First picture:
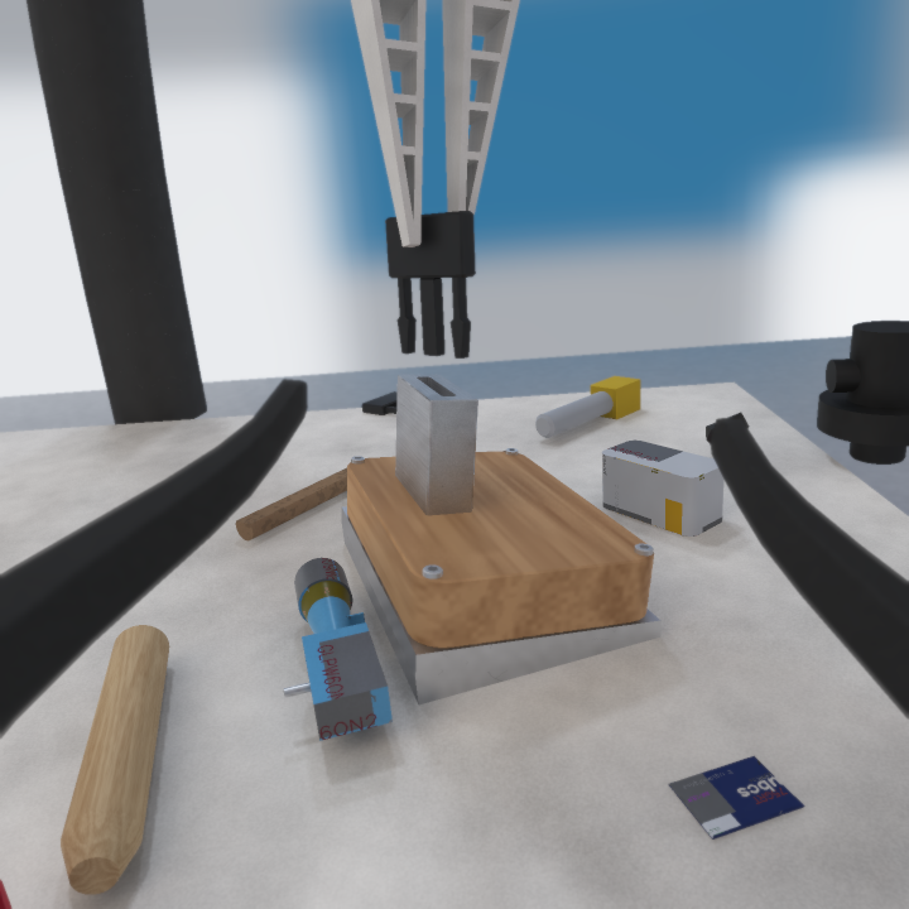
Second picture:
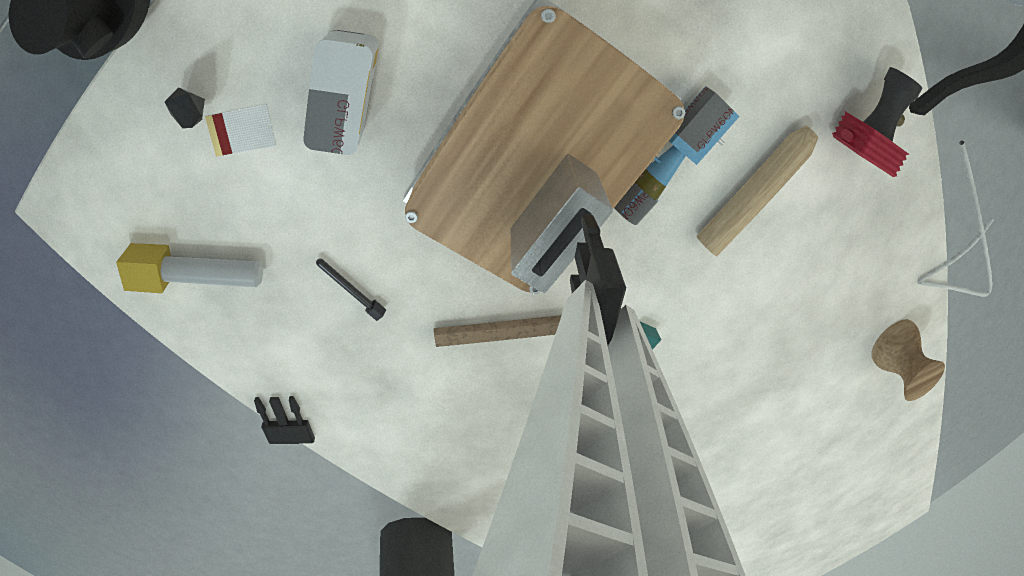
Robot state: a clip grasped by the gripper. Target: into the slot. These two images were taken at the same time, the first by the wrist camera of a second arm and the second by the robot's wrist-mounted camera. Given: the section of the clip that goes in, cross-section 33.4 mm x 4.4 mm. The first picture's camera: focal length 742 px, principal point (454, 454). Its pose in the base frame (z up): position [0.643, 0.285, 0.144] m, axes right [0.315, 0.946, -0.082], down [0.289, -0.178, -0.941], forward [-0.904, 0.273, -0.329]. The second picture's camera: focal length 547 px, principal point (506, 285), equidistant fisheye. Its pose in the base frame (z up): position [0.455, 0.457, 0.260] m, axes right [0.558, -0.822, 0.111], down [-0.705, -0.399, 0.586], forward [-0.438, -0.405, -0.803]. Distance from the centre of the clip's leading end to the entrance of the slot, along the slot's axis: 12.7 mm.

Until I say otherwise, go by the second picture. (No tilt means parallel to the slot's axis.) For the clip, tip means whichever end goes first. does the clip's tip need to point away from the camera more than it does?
yes
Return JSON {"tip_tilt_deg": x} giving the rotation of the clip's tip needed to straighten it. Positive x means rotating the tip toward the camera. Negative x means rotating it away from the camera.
{"tip_tilt_deg": -5}
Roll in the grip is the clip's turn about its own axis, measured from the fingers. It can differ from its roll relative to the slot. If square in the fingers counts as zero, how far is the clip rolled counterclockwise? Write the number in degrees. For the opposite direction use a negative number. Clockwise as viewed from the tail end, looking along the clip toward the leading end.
29
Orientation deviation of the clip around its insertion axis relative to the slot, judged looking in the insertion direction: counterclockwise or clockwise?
counterclockwise
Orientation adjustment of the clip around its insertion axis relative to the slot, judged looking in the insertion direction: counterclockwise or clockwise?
clockwise
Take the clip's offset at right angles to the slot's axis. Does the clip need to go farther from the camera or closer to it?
Farther from the camera, by 2 mm.
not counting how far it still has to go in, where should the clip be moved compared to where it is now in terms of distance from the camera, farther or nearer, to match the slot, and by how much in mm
farther, 2 mm
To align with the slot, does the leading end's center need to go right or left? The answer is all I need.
left
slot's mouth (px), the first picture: (435, 386)
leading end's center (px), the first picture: (434, 355)
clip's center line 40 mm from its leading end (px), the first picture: (428, 238)
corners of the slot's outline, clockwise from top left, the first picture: (415, 377), (429, 376), (457, 396), (442, 396)
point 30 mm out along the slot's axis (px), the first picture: (438, 304)
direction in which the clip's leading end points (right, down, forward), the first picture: [0.04, 0.96, 0.27]
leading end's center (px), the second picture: (581, 249)
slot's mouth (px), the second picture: (561, 243)
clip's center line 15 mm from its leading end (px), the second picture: (587, 272)
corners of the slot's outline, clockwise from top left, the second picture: (581, 206), (593, 214), (541, 277), (530, 270)
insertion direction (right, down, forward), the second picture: [0.00, -0.53, 0.85]
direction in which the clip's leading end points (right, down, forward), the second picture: [-0.03, -0.60, 0.80]
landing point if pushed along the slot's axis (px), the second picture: (577, 234)
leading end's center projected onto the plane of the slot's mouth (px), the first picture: (433, 390)
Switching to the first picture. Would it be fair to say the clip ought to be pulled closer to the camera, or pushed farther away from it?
pushed
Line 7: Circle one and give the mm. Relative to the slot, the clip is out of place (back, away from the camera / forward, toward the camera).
Forward, toward the camera, 7 mm
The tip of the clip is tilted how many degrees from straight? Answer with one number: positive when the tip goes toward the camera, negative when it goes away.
+2°
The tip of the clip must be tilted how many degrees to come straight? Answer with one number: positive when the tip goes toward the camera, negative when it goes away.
-2°
